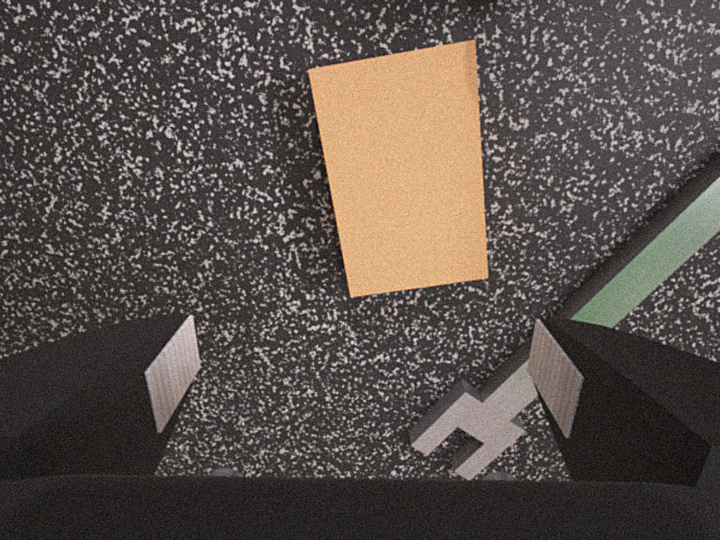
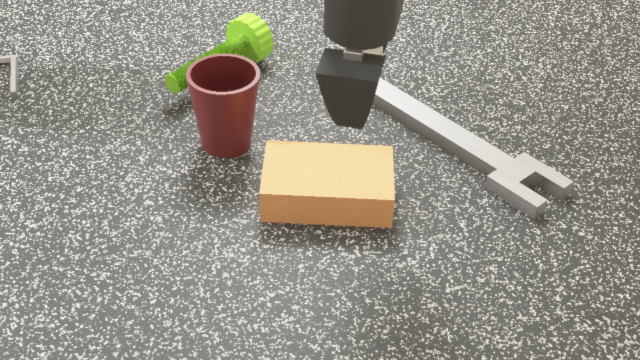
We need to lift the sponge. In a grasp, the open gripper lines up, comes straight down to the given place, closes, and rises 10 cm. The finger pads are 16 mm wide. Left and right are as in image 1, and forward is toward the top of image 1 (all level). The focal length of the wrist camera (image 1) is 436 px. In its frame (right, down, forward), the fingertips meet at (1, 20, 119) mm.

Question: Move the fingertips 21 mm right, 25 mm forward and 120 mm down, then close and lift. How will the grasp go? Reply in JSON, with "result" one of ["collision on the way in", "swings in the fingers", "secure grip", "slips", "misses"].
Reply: {"result": "secure grip"}

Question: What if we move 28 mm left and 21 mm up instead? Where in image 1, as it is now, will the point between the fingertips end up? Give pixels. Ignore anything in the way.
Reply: (239, 391)

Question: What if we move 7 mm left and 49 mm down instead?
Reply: (346, 273)

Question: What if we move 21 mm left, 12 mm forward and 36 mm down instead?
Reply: (302, 255)

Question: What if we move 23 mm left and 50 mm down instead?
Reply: (304, 272)
